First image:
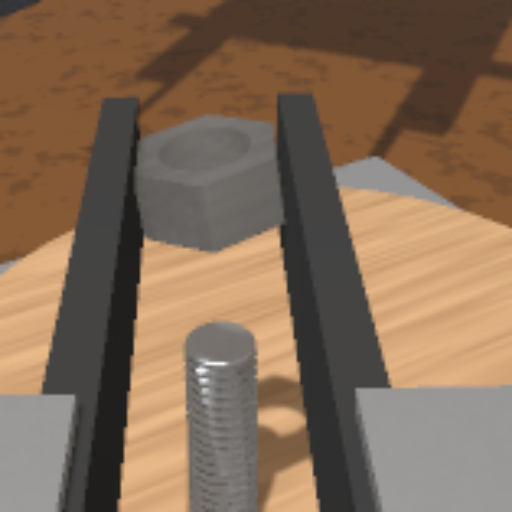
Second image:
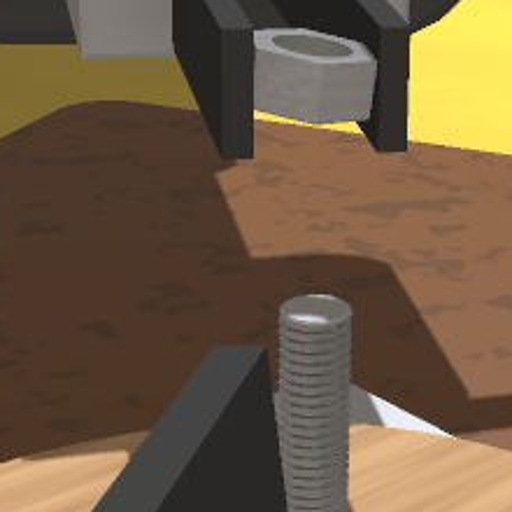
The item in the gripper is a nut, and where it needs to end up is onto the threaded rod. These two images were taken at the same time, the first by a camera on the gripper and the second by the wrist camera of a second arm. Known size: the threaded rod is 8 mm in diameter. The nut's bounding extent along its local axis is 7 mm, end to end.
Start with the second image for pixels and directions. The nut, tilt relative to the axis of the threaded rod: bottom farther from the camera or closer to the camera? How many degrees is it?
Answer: closer, 1°
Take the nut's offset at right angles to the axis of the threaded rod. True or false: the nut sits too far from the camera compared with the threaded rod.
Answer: True
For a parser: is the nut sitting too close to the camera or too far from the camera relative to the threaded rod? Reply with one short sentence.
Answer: It is too far from the camera.
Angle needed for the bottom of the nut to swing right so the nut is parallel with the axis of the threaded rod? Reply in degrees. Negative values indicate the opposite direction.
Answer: 7
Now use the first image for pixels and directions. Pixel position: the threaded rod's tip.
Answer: (220, 341)
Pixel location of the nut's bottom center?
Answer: (215, 212)
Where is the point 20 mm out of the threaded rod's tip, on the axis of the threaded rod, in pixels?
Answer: (216, 175)
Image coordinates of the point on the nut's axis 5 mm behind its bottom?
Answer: (207, 165)
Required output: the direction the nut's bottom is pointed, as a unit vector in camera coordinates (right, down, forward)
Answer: [0.15, 0.93, 0.32]
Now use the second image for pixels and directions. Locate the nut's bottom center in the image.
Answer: (304, 105)
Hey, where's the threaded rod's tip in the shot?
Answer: (315, 307)
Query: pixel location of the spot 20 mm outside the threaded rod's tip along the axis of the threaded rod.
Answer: (317, 134)
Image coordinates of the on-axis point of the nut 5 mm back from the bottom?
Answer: (310, 61)
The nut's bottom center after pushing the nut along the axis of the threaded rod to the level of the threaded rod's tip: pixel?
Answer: (303, 278)
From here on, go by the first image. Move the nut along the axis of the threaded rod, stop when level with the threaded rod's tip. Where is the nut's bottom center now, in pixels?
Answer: (219, 393)
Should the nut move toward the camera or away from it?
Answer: away
